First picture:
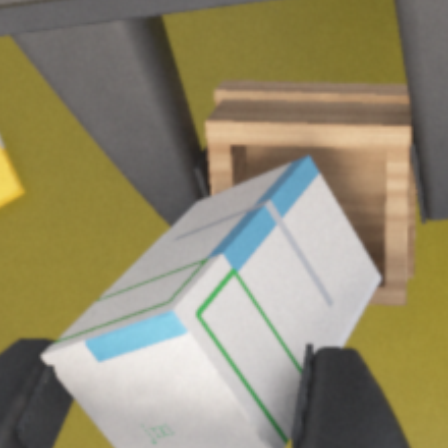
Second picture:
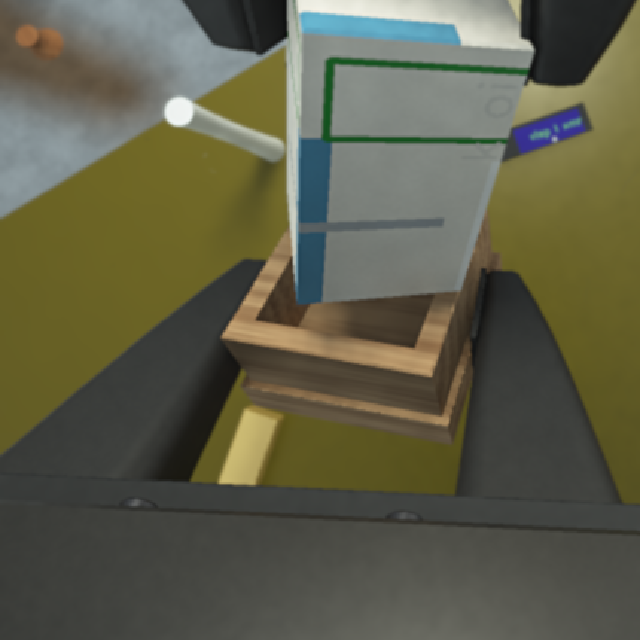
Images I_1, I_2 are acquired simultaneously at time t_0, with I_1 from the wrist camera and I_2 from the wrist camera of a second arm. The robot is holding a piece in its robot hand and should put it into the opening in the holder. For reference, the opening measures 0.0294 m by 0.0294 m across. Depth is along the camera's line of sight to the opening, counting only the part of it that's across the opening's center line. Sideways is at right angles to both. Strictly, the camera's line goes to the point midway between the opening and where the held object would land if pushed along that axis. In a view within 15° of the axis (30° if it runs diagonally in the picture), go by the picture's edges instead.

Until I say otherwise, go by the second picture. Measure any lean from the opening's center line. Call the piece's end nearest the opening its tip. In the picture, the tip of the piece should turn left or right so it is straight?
right
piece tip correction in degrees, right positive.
16
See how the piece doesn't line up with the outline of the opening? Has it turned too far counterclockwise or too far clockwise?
counterclockwise
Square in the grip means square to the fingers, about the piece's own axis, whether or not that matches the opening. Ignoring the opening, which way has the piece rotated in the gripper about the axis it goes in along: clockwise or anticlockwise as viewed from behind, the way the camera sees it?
anticlockwise
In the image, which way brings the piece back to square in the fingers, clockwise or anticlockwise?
clockwise
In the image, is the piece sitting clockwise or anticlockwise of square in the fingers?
anticlockwise
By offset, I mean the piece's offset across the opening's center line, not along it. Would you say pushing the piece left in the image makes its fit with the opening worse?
No
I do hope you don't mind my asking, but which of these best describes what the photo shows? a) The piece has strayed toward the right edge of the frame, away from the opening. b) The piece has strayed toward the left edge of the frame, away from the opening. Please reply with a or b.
a
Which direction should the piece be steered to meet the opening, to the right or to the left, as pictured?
It should be steered to the left.
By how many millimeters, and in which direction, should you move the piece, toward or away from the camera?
1.3 mm away from the camera
